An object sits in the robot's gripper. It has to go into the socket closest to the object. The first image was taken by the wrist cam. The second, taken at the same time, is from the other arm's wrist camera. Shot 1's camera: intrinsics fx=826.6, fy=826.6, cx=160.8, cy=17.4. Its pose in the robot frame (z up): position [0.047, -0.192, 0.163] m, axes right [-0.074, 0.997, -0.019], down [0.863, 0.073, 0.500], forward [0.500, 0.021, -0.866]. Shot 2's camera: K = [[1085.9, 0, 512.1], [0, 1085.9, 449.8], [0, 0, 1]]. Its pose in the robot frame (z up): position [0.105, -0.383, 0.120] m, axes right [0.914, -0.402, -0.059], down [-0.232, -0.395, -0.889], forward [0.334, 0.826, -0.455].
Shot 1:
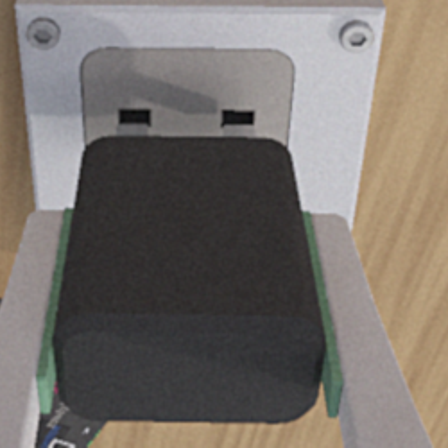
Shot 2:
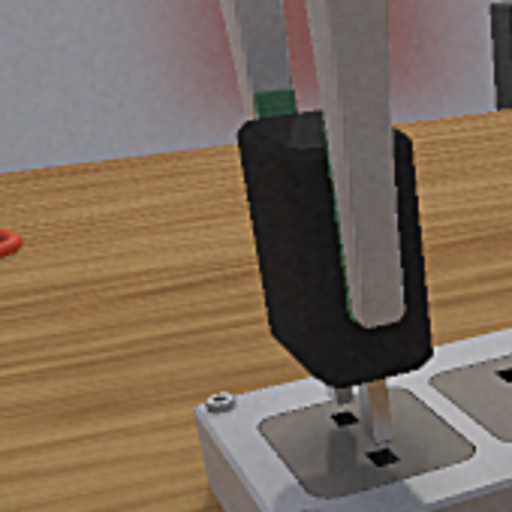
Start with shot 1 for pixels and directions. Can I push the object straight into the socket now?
Yes. It's lined up and straight, so guide it straight in.
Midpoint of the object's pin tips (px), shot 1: (185, 131)
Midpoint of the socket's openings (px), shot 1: (186, 118)
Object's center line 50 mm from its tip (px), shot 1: (187, 330)
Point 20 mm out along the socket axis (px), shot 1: (187, 181)
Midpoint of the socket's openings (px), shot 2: (363, 437)
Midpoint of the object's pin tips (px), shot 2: (359, 417)
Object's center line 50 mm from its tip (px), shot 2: (325, 175)
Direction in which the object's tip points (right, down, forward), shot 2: [0.06, 0.89, 0.45]
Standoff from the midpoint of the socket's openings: 5 mm
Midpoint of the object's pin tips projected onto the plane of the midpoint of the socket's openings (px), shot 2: (361, 438)
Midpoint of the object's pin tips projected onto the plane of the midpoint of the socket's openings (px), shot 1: (185, 117)
